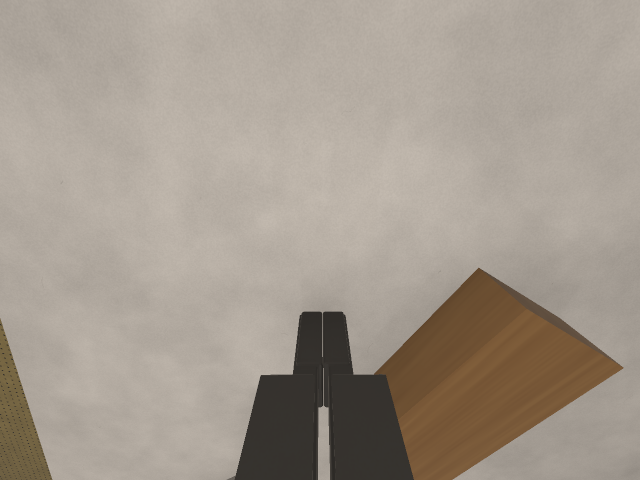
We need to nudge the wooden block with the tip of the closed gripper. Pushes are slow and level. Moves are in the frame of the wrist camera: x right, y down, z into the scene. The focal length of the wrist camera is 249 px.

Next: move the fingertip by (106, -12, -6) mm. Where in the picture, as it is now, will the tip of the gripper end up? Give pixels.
(540, 311)

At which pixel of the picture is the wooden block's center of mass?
(455, 388)

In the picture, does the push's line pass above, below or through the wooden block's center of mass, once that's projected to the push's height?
Above it

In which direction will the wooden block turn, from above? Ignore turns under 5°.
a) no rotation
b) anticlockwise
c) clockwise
c

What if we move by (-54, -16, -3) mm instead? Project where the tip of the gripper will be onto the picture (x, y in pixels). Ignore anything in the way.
(213, 301)

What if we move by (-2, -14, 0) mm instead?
(319, 304)
